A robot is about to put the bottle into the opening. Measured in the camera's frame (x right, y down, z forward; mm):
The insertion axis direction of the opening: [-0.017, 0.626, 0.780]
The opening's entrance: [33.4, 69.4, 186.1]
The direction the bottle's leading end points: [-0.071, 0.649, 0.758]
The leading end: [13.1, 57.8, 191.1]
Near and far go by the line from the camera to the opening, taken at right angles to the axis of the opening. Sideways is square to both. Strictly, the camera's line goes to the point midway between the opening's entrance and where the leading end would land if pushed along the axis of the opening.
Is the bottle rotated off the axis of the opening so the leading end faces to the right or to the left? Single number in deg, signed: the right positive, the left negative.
-2
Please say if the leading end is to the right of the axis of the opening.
no
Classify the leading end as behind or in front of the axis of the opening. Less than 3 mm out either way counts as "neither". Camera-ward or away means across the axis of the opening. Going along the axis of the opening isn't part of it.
behind
